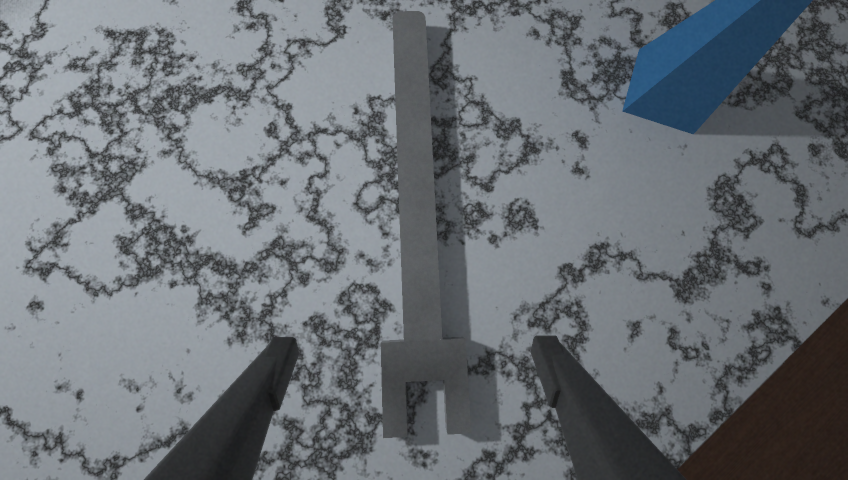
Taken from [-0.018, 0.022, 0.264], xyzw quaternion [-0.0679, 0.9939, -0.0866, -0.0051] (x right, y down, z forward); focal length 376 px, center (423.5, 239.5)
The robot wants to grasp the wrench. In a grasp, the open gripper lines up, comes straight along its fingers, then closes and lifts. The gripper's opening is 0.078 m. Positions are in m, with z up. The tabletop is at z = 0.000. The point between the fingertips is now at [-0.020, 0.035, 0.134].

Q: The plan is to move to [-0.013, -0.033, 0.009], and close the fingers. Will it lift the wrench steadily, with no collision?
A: Yes.

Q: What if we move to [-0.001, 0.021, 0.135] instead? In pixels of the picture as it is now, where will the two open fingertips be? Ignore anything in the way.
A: [249, 295] and [481, 294]

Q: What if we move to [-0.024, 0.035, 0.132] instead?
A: [311, 346] and [541, 345]
